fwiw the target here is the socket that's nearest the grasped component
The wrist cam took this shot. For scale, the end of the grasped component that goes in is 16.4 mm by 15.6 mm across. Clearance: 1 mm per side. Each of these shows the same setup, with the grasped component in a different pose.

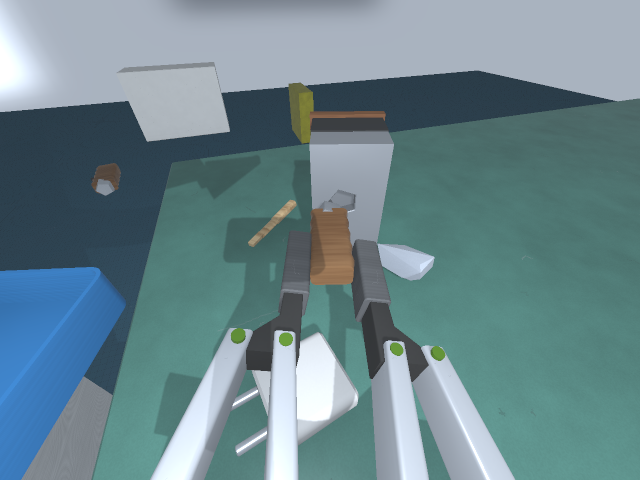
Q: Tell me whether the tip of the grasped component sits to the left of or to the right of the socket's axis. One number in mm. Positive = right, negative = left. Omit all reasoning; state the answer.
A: -9.2
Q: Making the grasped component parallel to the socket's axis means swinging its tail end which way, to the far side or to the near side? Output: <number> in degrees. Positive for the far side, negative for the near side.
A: 1
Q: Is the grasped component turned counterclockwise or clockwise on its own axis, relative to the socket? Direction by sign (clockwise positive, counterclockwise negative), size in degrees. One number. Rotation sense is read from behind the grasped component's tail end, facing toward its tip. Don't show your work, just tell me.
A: -1
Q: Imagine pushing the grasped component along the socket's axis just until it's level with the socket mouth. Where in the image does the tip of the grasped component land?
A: [328, 203]

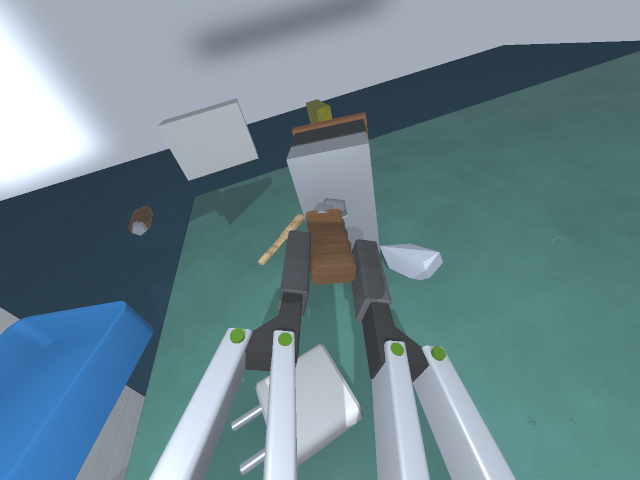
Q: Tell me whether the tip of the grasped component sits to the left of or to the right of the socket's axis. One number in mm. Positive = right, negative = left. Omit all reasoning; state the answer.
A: -6.9
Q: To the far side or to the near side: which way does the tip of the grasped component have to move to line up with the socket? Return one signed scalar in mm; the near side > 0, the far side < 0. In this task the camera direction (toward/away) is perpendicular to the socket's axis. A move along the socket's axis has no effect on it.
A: -1.0
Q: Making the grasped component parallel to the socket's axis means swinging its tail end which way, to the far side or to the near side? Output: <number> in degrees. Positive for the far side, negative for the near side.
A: 2
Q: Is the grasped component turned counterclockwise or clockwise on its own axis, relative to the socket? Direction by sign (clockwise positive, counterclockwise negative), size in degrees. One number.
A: 10
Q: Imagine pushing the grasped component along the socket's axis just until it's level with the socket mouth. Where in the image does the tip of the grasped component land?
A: [322, 208]

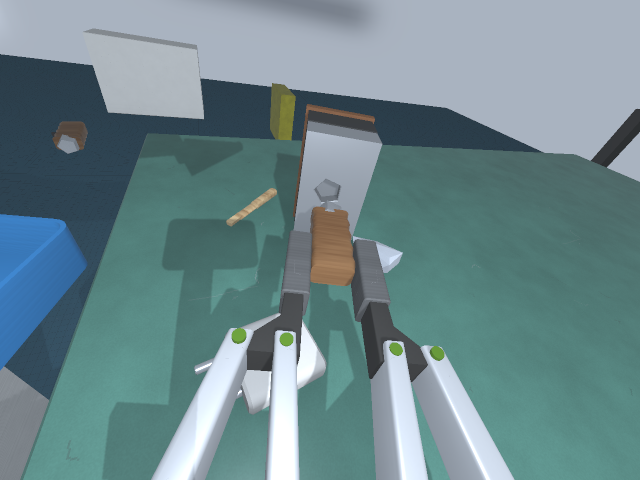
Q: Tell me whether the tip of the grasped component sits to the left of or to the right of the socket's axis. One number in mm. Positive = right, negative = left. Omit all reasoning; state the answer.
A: 0.0
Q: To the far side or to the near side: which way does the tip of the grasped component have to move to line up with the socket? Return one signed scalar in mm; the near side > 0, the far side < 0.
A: 0.0
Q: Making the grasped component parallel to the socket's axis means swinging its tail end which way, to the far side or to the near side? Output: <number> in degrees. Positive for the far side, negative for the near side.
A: 0
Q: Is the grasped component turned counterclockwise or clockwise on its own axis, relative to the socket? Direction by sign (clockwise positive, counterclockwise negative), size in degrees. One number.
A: 0
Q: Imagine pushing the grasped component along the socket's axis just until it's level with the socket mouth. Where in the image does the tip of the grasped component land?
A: [327, 192]

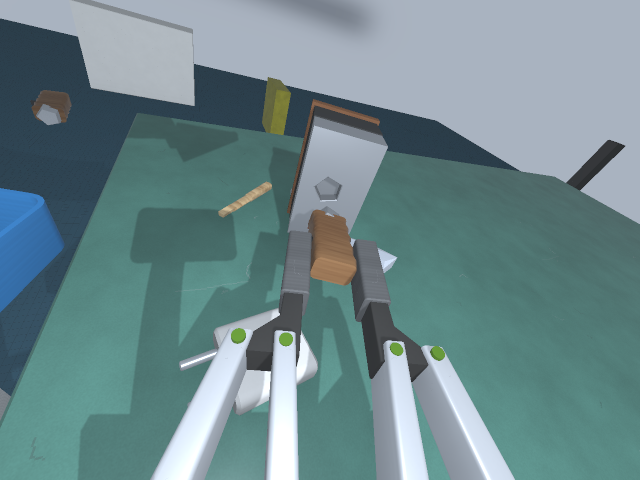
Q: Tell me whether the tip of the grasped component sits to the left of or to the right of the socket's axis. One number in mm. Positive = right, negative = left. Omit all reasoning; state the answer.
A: -2.0
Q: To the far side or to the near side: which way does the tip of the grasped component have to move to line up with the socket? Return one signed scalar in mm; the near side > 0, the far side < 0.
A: 7.0
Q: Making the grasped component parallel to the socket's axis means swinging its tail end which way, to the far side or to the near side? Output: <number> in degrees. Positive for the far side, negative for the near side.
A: 7
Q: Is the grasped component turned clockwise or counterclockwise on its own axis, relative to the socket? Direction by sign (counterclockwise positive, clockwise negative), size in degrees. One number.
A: -4
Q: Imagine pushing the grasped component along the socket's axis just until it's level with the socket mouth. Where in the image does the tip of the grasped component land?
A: [325, 199]

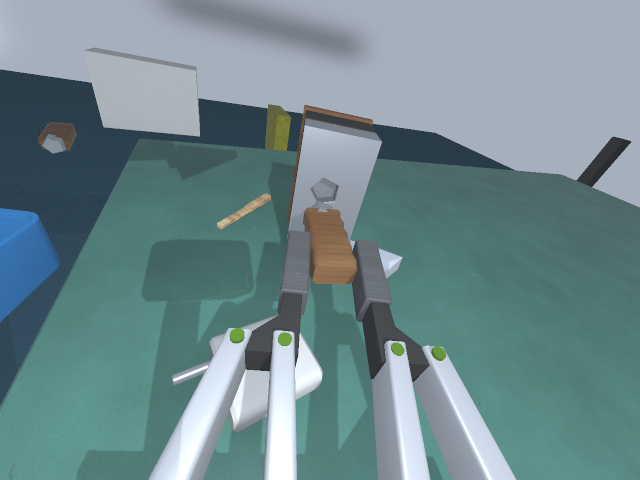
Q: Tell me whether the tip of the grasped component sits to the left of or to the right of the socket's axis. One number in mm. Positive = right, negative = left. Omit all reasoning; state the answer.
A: -3.9
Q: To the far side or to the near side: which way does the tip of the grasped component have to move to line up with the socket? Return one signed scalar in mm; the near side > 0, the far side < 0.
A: 4.9
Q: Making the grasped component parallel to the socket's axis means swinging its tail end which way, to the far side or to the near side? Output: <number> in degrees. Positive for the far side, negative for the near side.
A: -4
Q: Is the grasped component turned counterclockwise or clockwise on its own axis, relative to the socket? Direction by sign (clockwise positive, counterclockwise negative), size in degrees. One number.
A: -2
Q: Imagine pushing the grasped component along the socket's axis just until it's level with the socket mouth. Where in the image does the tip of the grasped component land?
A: [319, 198]

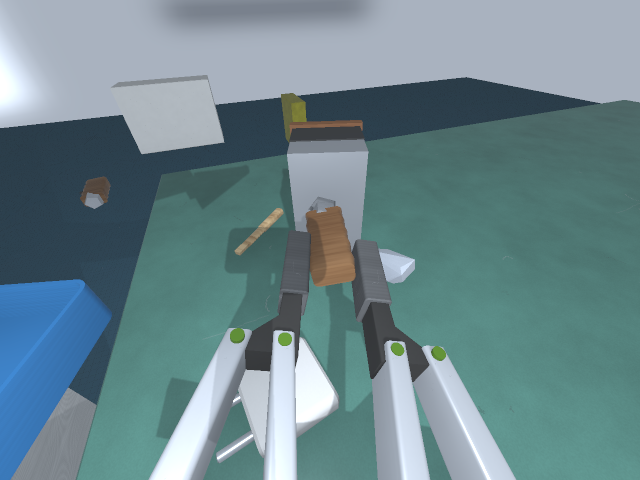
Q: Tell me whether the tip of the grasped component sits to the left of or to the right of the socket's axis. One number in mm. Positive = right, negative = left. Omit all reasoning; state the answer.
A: -0.1
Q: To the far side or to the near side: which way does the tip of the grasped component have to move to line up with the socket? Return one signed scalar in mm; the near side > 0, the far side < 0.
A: -5.1
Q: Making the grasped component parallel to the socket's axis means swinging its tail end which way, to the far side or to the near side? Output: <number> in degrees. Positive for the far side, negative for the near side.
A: 0
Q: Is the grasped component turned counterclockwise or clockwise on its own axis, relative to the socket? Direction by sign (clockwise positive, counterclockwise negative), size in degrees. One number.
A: -8
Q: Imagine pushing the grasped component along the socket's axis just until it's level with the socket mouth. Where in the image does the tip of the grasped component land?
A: [323, 202]

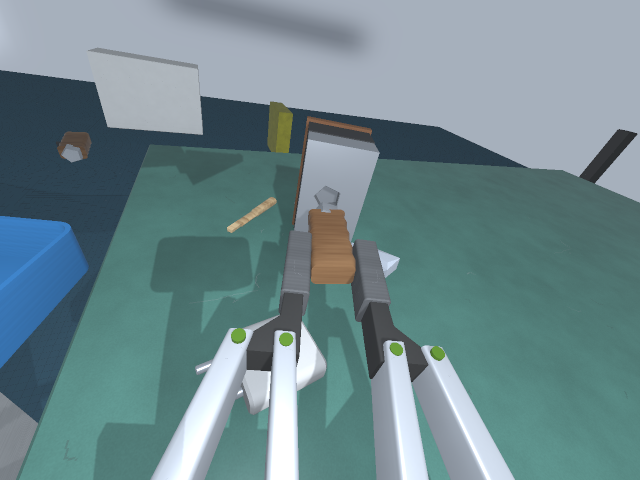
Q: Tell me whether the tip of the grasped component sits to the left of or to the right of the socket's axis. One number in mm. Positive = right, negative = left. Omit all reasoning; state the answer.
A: -1.9
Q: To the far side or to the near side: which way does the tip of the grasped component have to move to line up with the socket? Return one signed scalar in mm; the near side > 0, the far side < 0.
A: -4.8
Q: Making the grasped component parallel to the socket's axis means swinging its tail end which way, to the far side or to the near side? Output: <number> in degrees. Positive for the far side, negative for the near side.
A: -2
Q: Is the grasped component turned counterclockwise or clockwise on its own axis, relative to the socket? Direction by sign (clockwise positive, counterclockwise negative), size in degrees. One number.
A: -7
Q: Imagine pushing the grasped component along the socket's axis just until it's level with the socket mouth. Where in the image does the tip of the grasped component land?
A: [324, 192]

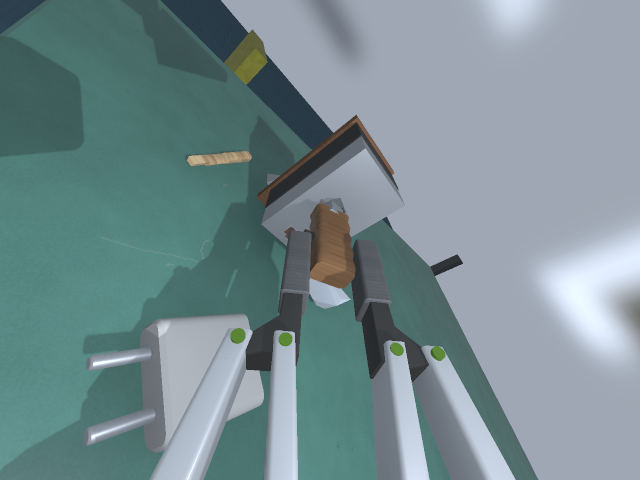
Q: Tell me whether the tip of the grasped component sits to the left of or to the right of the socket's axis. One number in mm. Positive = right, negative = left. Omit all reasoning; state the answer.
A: -1.1
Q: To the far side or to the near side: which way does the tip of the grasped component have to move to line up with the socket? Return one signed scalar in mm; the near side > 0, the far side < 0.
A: -1.5
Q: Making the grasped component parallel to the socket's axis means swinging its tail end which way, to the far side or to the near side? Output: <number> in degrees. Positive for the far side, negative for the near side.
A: 0
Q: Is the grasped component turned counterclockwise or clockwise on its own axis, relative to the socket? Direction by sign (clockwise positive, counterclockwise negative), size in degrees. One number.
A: -24
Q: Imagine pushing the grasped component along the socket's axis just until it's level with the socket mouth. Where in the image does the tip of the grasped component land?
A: [329, 208]
